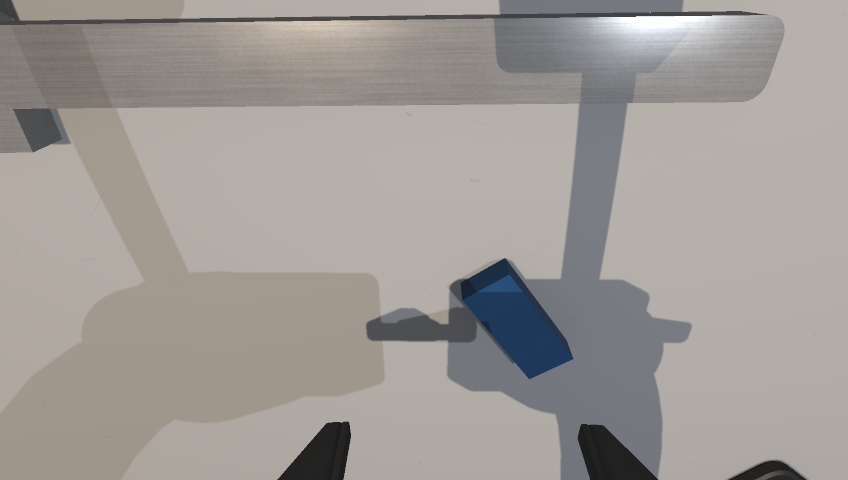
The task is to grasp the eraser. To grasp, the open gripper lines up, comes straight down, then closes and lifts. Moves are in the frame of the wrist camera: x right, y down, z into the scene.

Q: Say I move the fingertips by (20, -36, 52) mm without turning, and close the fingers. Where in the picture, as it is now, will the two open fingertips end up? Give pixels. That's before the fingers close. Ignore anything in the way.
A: (418, 291) and (584, 291)

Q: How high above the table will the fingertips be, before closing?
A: 5 mm

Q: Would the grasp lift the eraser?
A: Yes.

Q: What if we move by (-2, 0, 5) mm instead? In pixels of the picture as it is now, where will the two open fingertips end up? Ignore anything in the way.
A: (345, 421) and (565, 423)

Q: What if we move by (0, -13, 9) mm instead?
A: (354, 378) and (569, 379)

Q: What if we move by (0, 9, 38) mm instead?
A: (366, 410) and (545, 412)

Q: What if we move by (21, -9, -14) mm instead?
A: (418, 415) and (671, 417)

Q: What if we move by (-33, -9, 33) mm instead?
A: (277, 368) and (460, 370)

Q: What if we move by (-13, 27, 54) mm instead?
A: (339, 440) and (503, 442)

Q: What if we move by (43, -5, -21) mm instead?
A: (502, 442) and (773, 444)
